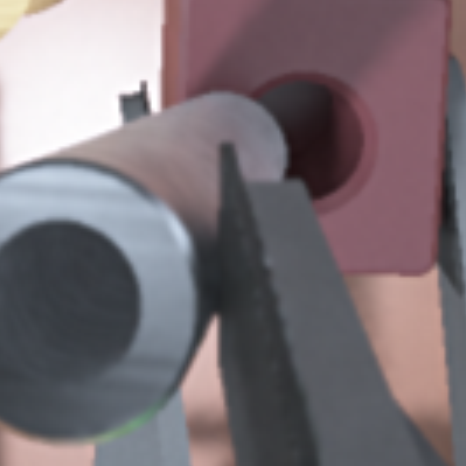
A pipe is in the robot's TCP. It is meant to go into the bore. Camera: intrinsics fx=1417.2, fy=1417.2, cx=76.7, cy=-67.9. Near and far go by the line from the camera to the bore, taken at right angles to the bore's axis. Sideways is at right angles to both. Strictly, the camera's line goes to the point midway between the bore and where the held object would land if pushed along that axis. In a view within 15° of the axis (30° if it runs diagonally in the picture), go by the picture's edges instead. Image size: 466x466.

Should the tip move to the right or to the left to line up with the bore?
Right

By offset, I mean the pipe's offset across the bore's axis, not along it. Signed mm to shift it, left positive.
-10 mm

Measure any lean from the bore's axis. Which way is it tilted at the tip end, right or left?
right

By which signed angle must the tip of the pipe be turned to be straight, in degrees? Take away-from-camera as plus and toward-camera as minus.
-14°

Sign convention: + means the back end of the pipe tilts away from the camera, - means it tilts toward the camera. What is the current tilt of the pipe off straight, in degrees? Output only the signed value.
-14
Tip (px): [222, 155]
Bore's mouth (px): [303, 145]
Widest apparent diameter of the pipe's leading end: 127 px
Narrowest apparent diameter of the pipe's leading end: 124 px
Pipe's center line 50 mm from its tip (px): [178, 195]
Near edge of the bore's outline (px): [276, 90]
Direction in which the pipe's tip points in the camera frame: [0.19, 0.08, 0.98]
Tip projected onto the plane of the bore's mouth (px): [219, 147]
